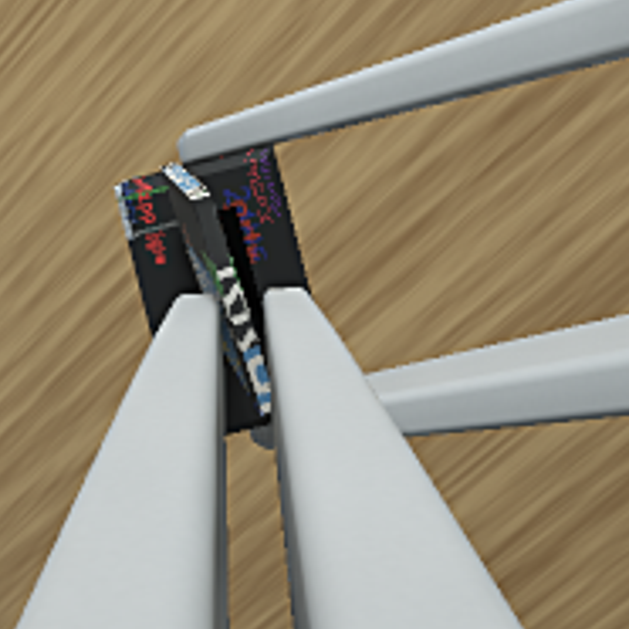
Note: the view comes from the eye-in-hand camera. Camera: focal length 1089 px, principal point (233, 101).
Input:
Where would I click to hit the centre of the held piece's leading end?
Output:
(195, 250)
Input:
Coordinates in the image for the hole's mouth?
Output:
(248, 295)
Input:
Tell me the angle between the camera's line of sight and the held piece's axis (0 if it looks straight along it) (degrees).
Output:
13 degrees
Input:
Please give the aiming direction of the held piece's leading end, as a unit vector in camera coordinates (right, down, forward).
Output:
[-0.16, -0.04, 0.99]
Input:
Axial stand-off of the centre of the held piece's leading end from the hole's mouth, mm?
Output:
Hard to tell when looking along the axis: about 1 to 17 mm. A side view would help.
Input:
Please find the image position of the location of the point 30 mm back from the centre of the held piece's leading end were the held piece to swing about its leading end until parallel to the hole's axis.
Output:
(186, 282)
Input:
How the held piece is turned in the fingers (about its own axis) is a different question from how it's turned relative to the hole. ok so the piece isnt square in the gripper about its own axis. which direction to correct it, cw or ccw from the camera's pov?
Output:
cw
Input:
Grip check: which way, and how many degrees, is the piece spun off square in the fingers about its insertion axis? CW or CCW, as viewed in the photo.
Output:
CCW 14°
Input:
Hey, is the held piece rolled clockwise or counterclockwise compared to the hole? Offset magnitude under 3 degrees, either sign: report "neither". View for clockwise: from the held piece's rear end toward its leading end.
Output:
counterclockwise
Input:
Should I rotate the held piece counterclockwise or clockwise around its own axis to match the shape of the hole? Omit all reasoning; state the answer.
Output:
clockwise
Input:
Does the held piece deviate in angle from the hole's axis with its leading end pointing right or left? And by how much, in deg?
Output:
left, 9 degrees
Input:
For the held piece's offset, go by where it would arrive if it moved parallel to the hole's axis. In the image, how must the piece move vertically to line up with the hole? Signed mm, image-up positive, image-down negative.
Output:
-6.8 mm
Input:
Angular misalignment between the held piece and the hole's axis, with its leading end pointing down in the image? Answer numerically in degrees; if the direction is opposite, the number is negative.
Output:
-4
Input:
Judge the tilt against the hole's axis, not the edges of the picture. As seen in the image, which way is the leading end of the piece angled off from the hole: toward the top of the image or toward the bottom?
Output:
top
